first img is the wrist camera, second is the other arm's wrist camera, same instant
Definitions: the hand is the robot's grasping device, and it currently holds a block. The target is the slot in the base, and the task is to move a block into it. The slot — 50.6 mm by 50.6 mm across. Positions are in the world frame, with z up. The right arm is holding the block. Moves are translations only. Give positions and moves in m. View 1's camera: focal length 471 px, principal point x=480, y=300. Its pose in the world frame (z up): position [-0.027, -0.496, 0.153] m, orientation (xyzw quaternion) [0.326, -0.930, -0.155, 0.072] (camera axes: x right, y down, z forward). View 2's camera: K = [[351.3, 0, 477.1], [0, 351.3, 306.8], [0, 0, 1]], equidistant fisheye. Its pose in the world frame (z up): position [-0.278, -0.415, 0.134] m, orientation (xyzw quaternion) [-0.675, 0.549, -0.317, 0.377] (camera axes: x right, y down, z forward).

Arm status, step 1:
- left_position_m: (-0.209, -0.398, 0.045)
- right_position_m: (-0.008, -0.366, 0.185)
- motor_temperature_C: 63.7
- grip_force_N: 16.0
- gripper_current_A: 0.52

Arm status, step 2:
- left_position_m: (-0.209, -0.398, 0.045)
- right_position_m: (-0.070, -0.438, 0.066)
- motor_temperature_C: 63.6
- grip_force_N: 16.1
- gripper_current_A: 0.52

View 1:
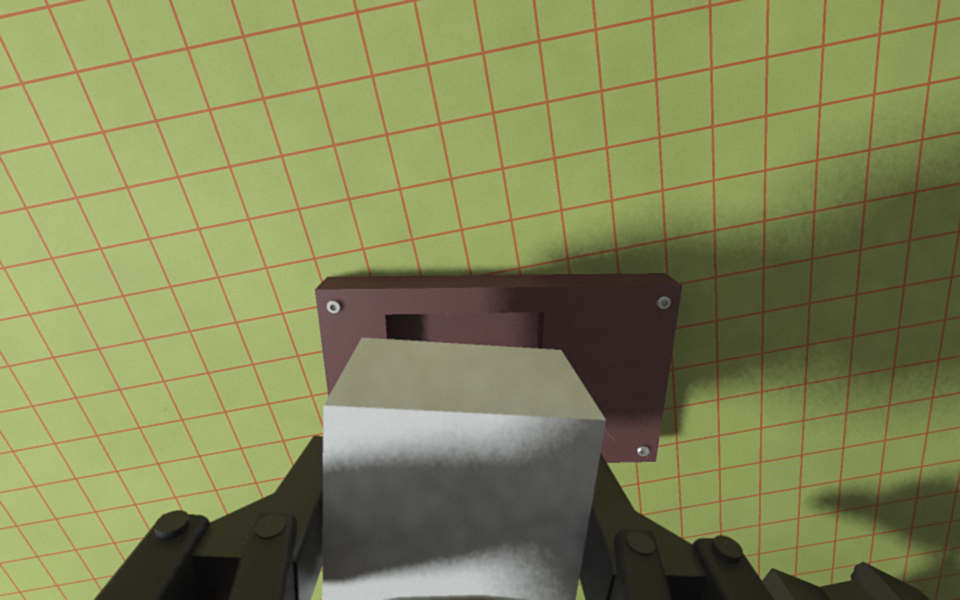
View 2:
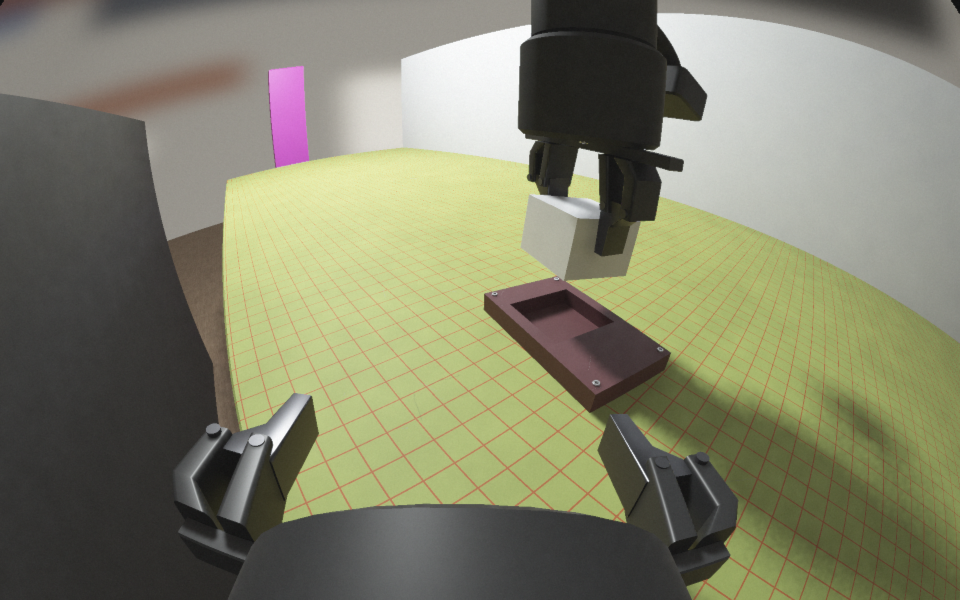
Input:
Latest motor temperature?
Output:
63.6 C
